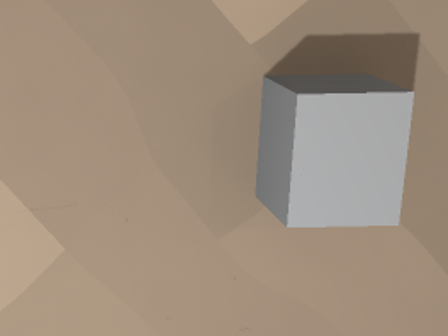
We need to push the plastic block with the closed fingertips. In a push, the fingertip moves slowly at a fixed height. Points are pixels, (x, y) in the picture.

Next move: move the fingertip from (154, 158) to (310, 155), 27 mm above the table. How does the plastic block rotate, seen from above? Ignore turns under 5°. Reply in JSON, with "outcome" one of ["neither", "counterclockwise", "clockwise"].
{"outcome": "neither"}
